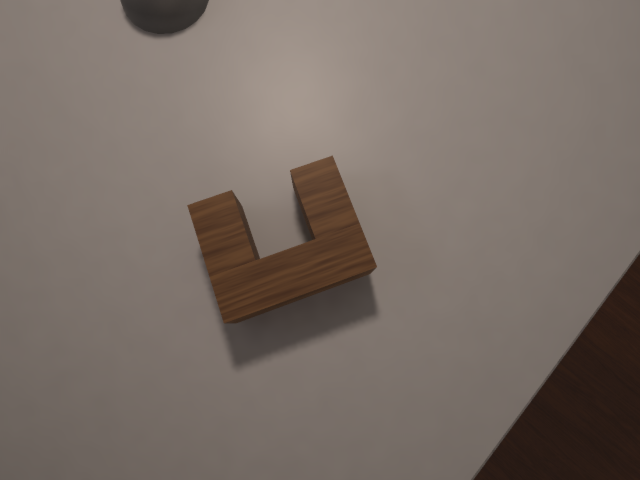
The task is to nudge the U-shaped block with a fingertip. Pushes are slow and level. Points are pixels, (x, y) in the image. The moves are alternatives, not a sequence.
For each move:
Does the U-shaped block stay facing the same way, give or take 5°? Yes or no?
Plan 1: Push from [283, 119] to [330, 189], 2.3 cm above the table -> No
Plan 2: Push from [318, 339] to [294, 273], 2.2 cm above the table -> Yes
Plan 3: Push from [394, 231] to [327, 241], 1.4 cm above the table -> Yes
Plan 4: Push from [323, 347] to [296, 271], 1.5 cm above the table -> Yes
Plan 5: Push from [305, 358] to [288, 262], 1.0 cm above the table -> Yes
